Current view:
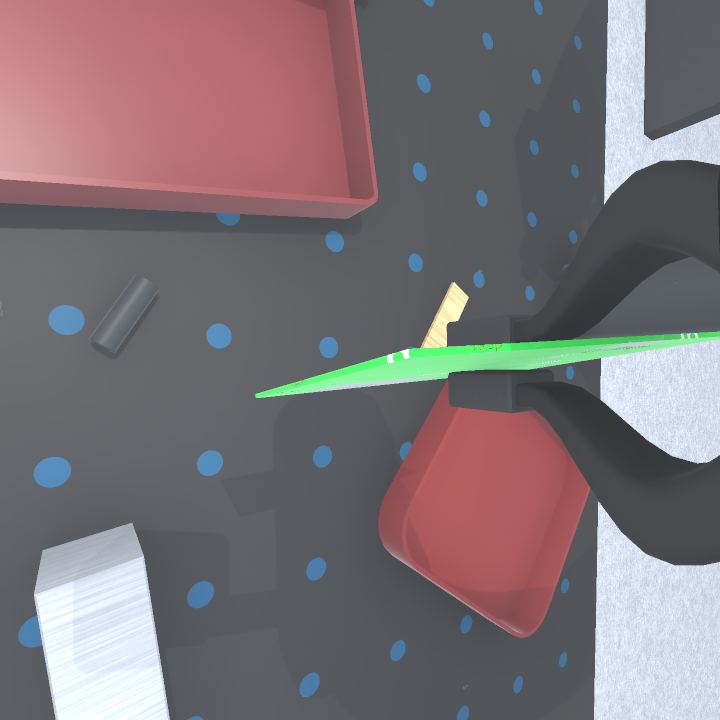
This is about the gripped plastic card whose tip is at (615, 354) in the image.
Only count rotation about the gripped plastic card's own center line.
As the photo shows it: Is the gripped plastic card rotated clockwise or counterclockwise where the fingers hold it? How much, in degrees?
counterclockwise, 8°
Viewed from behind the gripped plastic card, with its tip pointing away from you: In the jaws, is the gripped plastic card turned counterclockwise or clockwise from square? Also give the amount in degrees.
counterclockwise, 8°
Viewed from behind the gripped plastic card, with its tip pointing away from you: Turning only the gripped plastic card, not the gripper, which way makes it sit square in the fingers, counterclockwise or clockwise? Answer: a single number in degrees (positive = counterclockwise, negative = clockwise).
-8
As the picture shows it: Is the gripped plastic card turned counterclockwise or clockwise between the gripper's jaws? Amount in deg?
counterclockwise, 8°
